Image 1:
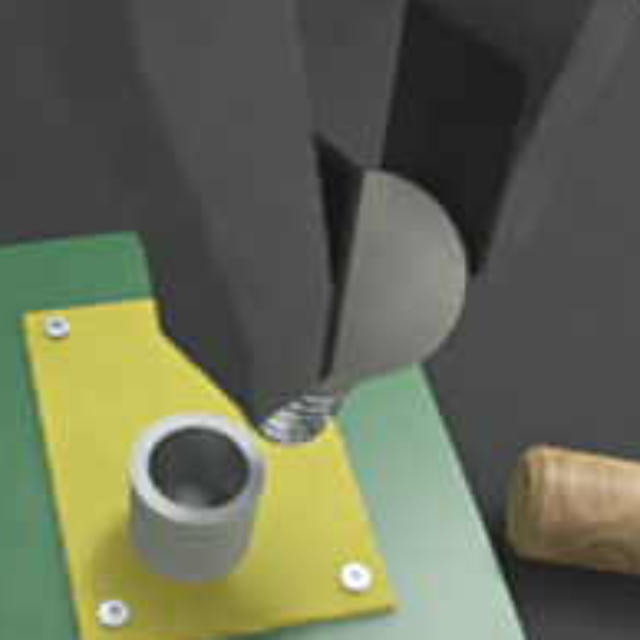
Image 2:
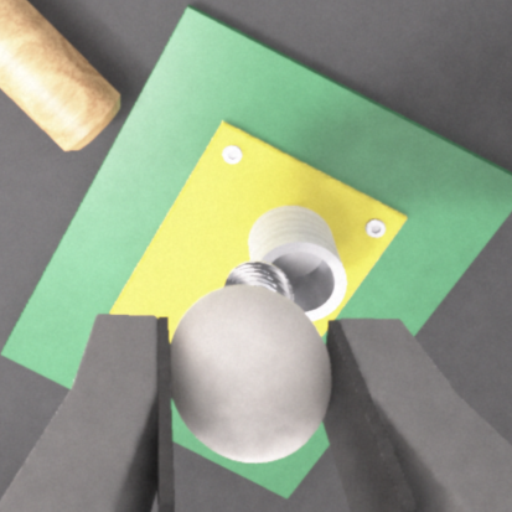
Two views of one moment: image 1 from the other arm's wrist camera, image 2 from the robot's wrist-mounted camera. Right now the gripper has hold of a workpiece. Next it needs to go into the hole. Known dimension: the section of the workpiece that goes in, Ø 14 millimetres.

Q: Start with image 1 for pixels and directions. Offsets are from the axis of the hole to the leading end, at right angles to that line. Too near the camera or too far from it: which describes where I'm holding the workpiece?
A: Too far from it.
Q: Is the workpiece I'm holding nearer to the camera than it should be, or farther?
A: It's farther than it should be.
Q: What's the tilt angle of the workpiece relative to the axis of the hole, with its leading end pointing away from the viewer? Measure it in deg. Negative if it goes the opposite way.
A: 1.4
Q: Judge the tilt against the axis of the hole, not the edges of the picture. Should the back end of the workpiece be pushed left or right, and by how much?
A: Left, 12.6°
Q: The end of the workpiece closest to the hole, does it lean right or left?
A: It leans left.
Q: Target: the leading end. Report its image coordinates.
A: (280, 408)
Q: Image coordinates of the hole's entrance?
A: (198, 466)
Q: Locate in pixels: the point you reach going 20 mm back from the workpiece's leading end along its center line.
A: (332, 322)
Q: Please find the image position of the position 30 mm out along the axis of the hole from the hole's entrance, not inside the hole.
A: (215, 330)
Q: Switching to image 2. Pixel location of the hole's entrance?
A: (299, 282)
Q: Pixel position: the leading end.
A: (257, 291)
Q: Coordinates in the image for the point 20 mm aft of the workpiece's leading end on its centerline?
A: (251, 339)
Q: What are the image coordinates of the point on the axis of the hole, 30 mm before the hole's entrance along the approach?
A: (320, 381)
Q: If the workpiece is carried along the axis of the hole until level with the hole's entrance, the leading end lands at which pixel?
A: (254, 260)
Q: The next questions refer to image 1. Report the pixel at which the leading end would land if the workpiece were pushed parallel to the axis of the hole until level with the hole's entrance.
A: (270, 456)
